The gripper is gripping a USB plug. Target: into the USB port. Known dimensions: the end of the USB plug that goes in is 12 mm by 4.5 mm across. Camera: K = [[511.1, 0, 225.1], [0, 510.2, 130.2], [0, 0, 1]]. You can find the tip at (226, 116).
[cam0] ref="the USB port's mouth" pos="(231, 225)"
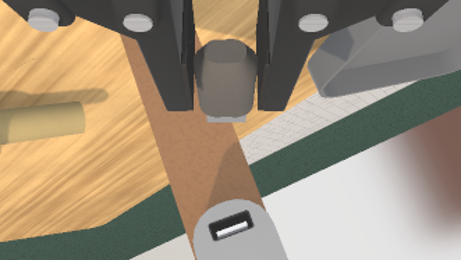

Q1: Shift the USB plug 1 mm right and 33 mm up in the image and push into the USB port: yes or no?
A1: No. That move goes the wrong way. Turn the USB plug 20° counterclockwise, as seen from its tail end. Shift the USB plug 1 mm right and 33 mm down in the image. Then push it straight in.
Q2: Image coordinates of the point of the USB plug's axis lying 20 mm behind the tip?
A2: (226, 91)
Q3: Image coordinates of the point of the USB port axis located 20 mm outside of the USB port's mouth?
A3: (231, 215)
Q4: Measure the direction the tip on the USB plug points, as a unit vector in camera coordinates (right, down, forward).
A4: [0.01, 0.32, 0.95]
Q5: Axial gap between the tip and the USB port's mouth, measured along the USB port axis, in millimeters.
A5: Can't tell exactly when looking along the axis: about 0 to 10 mm. A side view would settle it.
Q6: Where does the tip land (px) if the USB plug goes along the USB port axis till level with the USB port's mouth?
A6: (226, 122)
